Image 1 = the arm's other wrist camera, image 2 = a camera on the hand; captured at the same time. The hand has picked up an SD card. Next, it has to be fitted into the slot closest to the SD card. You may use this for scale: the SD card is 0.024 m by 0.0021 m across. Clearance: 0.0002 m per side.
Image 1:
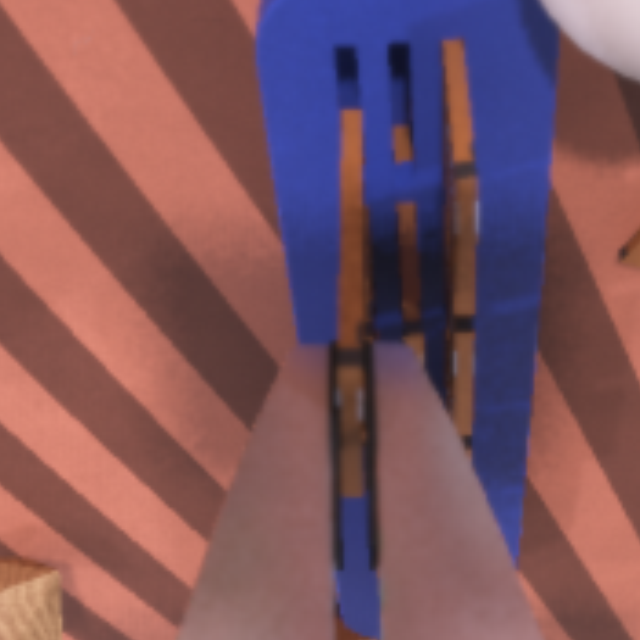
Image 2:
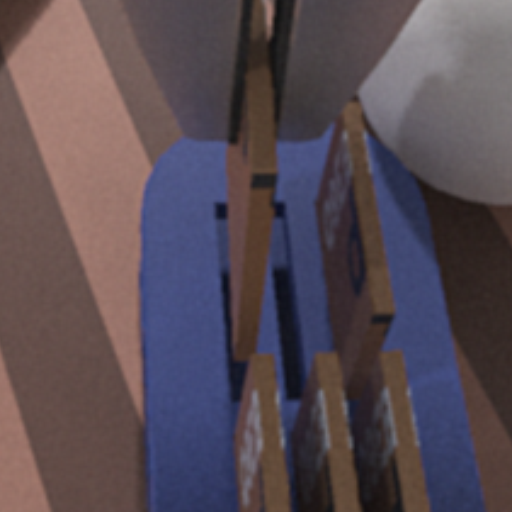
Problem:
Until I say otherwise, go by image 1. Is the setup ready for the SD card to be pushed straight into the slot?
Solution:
Not yet. Twist the SD card 2.4° counterclockwise, as seen from its tail end. Then slide it straight in.
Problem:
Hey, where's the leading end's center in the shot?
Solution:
(353, 184)
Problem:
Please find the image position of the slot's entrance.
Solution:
(351, 120)
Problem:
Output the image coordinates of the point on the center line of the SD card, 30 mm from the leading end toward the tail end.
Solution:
(351, 420)
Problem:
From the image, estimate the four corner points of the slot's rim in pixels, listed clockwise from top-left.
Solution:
(333, 46), (356, 44), (366, 187), (346, 188)
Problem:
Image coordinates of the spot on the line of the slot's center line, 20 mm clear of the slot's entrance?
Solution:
(355, 264)
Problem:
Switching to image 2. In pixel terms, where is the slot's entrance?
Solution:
(233, 297)
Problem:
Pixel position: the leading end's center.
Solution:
(239, 255)
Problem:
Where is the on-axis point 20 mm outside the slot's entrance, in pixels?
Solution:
(248, 199)
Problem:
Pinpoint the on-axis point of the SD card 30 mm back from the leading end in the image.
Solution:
(255, 68)
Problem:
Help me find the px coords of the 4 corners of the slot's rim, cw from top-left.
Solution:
(213, 202), (235, 202), (254, 402), (230, 403)
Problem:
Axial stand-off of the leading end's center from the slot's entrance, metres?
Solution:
0.009 m
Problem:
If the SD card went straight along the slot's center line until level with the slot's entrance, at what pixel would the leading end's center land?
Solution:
(233, 297)
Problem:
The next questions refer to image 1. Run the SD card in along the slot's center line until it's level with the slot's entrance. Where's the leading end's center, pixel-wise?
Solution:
(351, 121)
